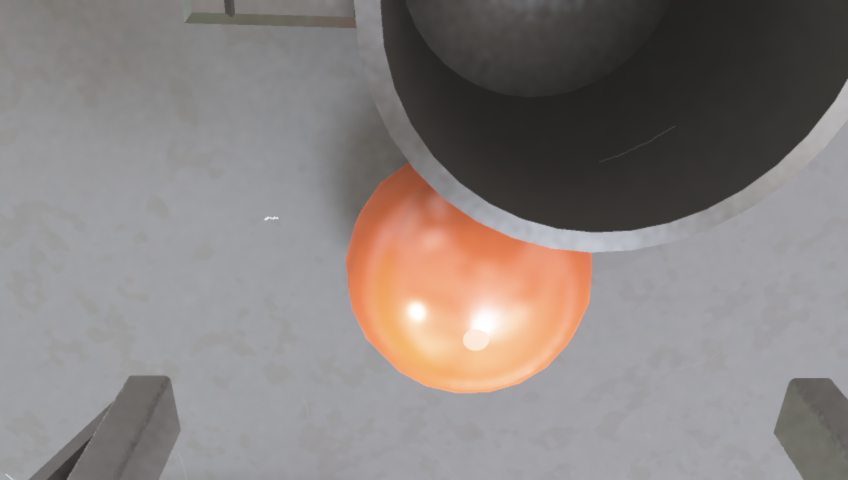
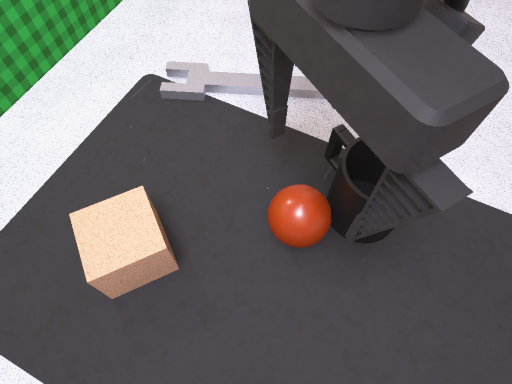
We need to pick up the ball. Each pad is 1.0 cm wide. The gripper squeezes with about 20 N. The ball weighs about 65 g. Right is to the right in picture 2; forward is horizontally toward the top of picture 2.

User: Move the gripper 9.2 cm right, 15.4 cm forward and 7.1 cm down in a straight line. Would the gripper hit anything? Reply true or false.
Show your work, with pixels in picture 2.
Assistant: Path of the gripper's tip: [312, 180] to [370, 100]
Height above the table: 8.6 cm to 1.5 cm
After 3.3 cm, a finger hits the mug at [370, 201].
Answer: true
